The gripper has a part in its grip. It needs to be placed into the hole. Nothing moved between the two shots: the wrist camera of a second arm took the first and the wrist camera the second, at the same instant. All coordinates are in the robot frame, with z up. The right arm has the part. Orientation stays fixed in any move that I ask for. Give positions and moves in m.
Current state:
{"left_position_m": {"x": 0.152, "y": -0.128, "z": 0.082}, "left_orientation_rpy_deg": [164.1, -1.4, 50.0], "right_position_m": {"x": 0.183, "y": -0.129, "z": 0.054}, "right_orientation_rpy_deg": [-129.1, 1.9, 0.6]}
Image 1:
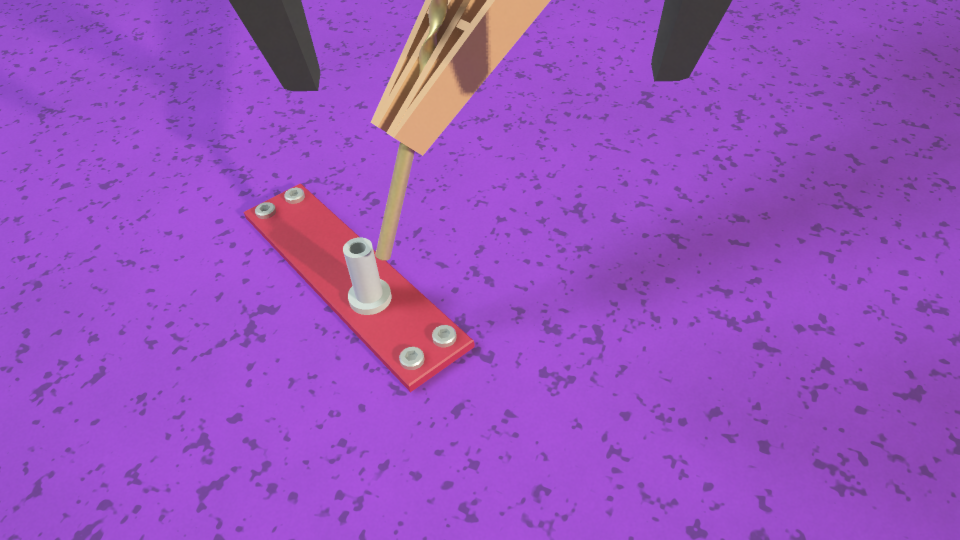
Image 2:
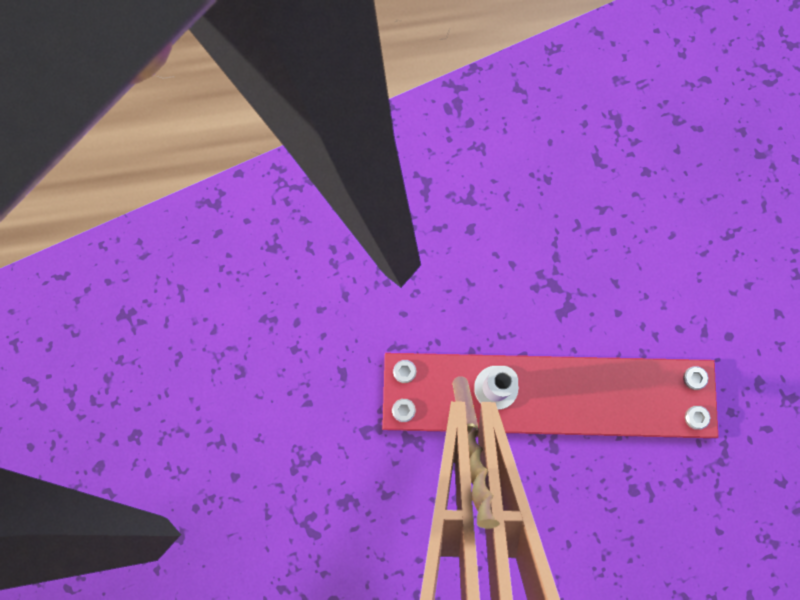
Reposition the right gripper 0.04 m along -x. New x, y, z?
{"x": 0.143, "y": -0.129, "z": 0.054}

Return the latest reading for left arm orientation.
[164.1, -1.4, 50.0]

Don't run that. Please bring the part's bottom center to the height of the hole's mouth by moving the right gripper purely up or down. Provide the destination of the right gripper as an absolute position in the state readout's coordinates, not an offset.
{"x": 0.183, "y": -0.129, "z": 0.051}
